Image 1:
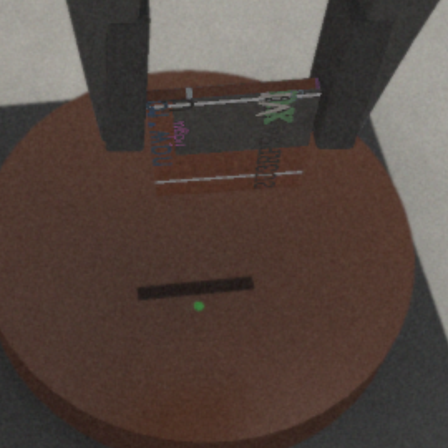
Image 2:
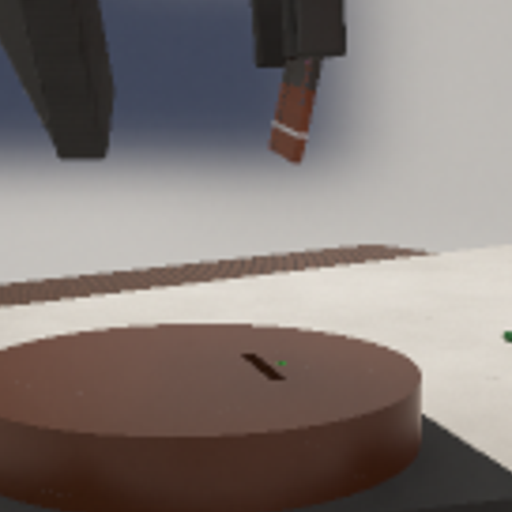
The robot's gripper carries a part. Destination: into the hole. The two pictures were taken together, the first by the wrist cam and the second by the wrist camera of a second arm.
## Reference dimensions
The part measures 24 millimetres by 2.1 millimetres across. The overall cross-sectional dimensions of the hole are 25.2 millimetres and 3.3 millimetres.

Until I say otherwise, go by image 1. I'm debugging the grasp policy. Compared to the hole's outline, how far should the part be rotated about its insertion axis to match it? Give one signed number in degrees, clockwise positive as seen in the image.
-4°
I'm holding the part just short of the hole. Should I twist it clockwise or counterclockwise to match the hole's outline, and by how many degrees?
Counterclockwise, 4 degrees.
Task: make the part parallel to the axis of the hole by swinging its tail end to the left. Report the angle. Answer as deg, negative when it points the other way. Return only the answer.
-2
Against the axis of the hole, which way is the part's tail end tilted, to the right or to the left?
Left
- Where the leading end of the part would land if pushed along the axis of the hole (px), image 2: (282, 362)
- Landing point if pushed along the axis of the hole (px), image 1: (208, 308)
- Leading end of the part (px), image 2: (283, 156)
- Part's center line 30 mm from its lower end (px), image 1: (232, 97)
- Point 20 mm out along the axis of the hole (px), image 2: (262, 274)
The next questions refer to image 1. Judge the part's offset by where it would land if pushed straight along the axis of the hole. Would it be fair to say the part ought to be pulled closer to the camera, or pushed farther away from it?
pushed
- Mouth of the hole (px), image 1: (195, 288)
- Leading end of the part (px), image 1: (226, 186)
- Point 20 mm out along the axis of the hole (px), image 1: (201, 239)
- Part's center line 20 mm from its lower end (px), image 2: (302, 64)
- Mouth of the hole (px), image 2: (262, 366)
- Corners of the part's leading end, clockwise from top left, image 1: (156, 185), (297, 175), (298, 187), (156, 197)
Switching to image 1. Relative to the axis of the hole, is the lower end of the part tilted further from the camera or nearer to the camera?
Further
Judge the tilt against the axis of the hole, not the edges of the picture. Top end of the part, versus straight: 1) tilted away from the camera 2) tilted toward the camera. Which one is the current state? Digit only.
2
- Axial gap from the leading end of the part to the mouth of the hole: 45.1 mm
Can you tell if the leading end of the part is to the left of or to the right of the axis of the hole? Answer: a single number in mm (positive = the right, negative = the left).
3.3
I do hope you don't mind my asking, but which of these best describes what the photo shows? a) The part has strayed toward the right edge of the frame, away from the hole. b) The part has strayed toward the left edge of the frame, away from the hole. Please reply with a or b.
a
